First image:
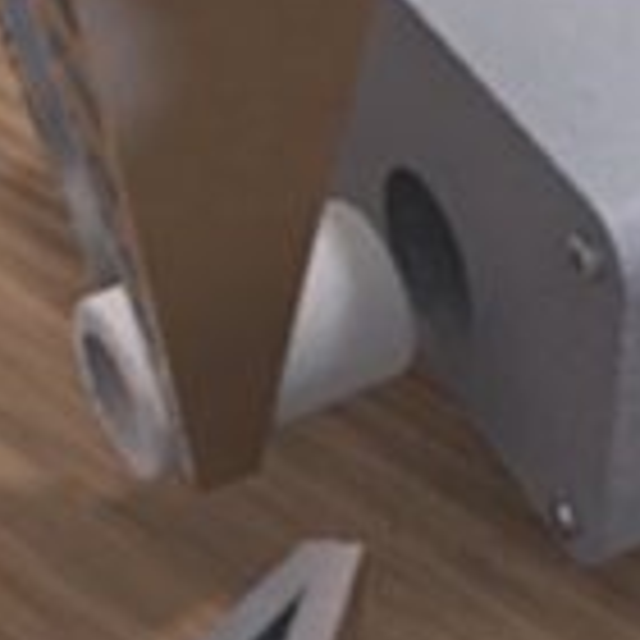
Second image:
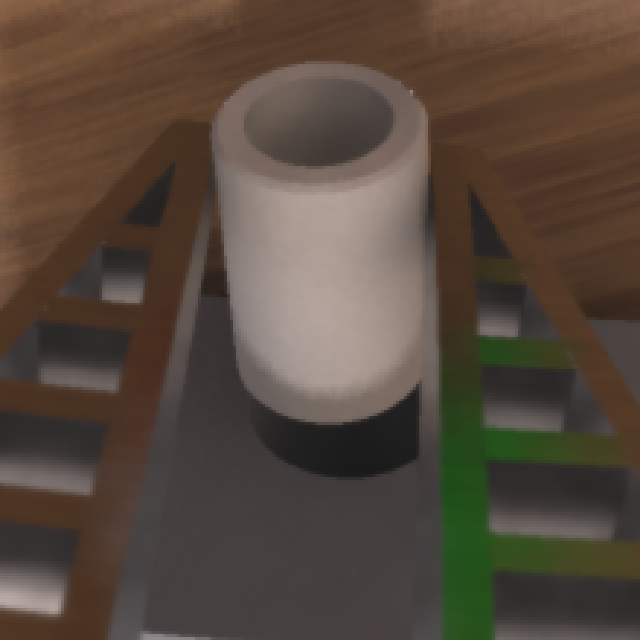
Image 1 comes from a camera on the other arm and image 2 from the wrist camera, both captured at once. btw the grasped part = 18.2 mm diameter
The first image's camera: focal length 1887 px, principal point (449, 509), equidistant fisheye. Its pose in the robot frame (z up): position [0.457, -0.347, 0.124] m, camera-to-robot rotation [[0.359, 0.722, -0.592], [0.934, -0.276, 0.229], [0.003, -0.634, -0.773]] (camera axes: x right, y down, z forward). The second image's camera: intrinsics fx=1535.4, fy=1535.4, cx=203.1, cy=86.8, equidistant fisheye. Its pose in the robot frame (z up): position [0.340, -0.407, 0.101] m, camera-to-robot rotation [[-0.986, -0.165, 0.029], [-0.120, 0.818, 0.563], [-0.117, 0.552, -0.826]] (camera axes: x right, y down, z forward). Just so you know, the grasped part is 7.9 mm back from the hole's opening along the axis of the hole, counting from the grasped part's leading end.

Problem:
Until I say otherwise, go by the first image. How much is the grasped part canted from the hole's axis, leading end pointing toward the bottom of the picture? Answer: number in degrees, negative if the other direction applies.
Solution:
-2.1
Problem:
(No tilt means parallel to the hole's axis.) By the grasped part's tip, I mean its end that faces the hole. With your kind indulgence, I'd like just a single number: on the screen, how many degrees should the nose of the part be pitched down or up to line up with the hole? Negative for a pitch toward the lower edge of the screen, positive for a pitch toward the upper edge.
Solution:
-2.1°
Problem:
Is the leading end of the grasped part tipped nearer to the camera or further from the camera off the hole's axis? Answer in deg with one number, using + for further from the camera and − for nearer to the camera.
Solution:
4.8
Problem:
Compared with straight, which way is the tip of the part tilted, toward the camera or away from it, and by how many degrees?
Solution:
Away from the camera, 4.8°
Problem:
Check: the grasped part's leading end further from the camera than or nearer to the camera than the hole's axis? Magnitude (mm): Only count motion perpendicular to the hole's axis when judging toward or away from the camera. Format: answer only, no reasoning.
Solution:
1.6 mm nearer
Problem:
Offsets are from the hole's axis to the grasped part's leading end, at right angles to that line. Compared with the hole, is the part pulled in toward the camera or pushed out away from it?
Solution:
Pulled in
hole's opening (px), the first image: (426, 256)
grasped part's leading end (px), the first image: (364, 287)
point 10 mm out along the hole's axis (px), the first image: (337, 289)
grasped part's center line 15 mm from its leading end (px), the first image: (230, 343)
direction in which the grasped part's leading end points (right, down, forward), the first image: [0.84, -0.40, 0.37]
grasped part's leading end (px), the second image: (332, 352)
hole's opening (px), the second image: (345, 406)
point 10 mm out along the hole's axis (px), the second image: (351, 332)
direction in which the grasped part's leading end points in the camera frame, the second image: [0.09, 0.81, 0.57]
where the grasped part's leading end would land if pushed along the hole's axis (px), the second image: (328, 409)
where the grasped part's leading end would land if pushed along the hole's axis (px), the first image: (434, 261)
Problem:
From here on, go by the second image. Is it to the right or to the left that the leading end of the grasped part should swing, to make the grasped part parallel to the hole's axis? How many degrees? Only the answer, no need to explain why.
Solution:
4.8° left
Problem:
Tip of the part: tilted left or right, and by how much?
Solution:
Right by 4.8°
